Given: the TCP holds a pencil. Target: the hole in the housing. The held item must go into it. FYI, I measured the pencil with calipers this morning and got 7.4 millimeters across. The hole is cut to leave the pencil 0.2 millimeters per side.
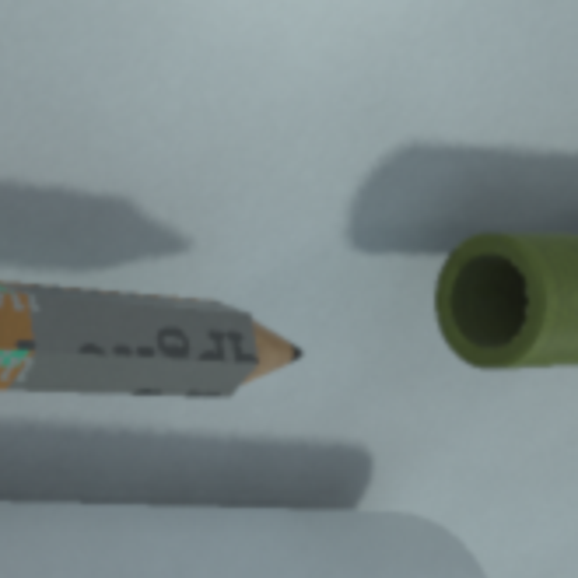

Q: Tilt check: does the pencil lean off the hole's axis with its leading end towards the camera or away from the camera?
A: away

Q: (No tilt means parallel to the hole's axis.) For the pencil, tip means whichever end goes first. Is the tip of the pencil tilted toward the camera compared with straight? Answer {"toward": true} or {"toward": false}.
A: {"toward": false}

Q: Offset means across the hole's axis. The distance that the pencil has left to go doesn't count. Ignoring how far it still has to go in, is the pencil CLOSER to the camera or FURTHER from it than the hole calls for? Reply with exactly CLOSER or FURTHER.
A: FURTHER

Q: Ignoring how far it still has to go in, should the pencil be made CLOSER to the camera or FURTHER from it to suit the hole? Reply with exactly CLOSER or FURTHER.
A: CLOSER

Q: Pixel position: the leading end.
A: (300, 353)

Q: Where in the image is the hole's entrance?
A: (485, 301)

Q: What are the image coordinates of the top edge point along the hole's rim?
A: (484, 253)

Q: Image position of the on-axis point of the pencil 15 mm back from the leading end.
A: (165, 345)

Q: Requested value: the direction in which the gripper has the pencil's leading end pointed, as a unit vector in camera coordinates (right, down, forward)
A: [0.73, 0.05, 0.68]

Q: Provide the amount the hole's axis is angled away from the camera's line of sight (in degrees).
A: 37.9

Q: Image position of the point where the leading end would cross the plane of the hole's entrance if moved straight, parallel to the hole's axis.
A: (448, 347)

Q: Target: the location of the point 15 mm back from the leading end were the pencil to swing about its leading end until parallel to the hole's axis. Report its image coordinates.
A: (154, 359)

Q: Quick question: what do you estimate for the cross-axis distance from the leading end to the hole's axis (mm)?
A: 5.4
